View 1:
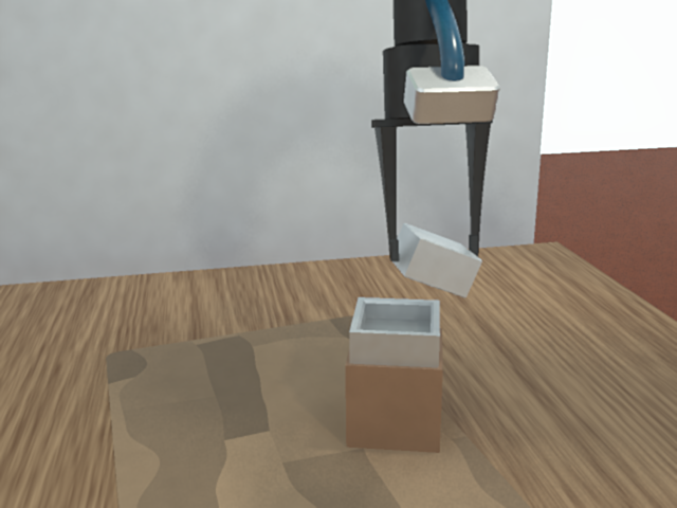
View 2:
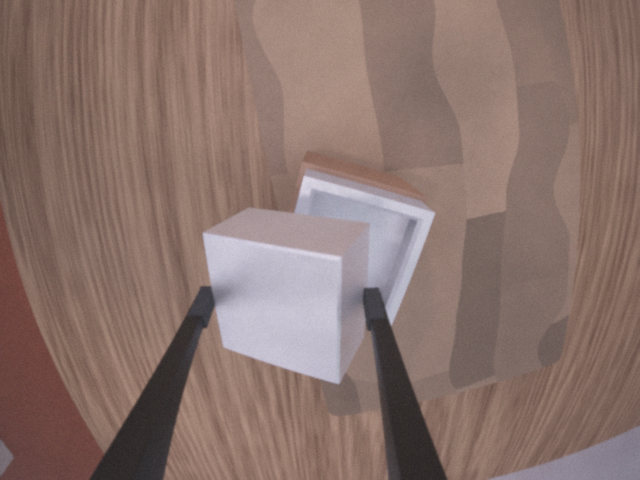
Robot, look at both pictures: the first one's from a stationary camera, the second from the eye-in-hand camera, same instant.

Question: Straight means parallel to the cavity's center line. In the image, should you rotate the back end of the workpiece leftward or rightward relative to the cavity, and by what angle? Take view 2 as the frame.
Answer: Rightward, 24°

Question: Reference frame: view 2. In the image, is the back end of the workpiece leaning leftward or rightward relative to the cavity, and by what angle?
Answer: Leftward, 24°

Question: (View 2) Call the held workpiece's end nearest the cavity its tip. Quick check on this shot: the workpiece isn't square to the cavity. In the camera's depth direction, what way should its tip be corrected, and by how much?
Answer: Away from the camera, 2°

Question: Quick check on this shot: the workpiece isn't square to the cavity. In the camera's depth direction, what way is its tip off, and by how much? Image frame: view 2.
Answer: Toward the camera, 2°

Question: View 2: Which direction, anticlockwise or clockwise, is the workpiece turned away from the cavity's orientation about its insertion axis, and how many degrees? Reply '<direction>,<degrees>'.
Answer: anticlockwise,15

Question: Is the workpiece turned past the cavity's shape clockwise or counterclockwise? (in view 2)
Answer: counterclockwise

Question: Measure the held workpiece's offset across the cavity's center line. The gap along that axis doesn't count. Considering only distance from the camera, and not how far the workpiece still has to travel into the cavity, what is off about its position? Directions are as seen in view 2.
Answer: It is too close to the camera

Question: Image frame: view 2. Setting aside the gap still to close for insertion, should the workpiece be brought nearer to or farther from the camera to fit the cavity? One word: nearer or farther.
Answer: farther

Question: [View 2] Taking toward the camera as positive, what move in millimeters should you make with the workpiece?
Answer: -8.3 mm

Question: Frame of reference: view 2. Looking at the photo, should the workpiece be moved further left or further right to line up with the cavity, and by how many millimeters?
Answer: Further right, 20.5 mm
